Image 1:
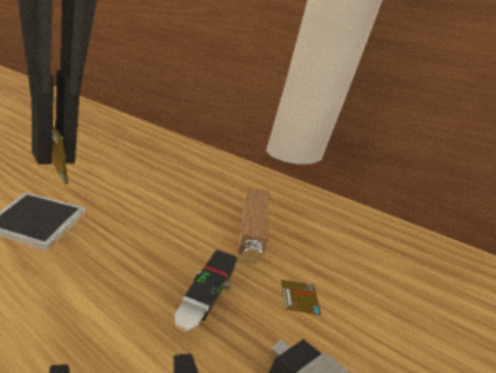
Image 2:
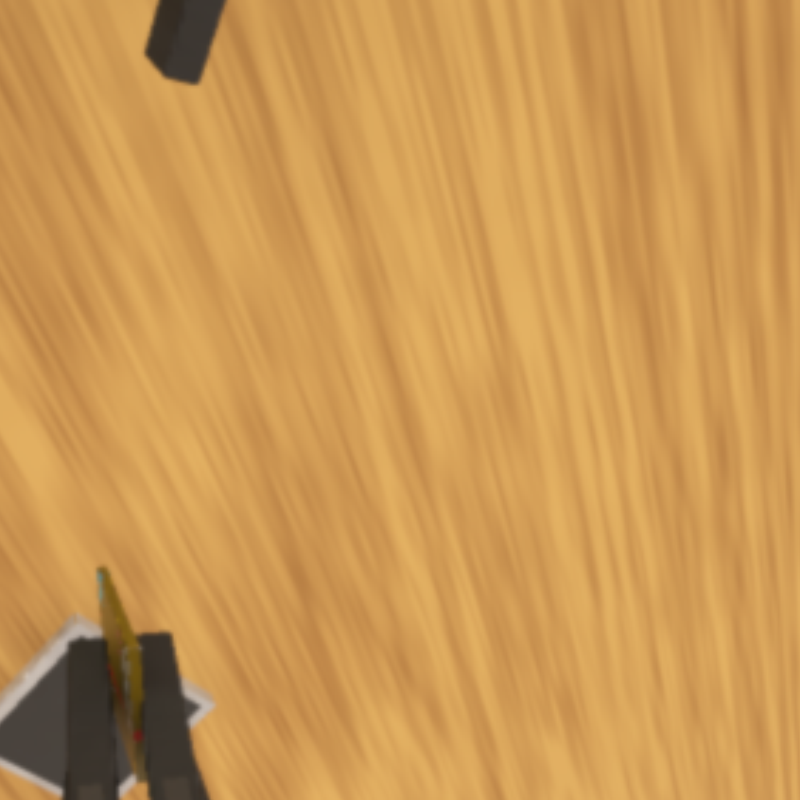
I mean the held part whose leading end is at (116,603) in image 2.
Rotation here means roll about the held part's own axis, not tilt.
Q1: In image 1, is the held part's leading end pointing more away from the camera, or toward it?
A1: Toward

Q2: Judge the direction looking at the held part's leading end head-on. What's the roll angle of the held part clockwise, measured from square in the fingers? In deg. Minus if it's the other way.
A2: -11

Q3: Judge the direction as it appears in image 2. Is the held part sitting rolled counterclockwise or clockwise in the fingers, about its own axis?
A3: Counterclockwise
